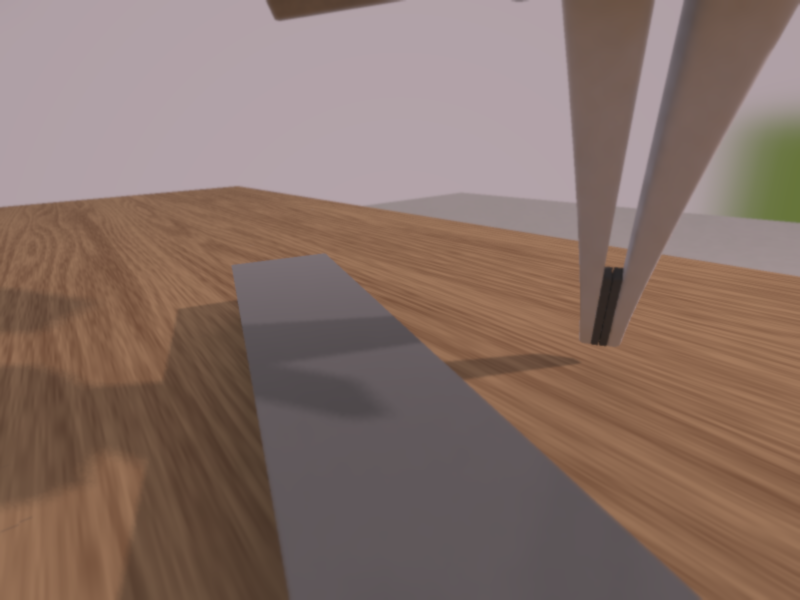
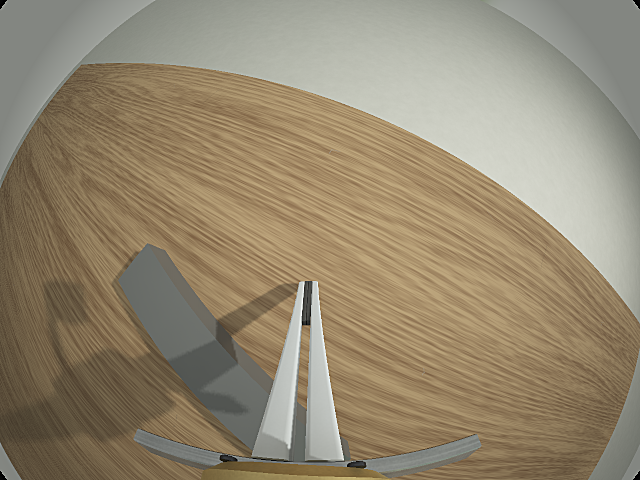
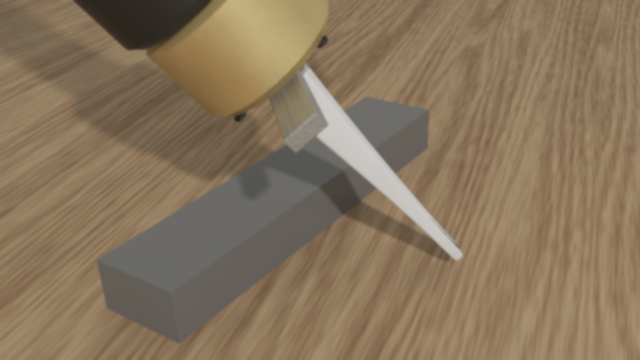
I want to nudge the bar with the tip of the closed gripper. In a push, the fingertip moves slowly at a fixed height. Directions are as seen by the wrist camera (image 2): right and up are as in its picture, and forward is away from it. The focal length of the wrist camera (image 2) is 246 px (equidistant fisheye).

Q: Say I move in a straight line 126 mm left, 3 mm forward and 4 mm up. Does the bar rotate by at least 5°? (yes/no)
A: yes

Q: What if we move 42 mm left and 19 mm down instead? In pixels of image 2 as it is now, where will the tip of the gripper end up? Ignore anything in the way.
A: [249, 308]

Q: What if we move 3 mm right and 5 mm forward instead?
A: [313, 282]

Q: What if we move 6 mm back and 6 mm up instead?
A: [308, 275]
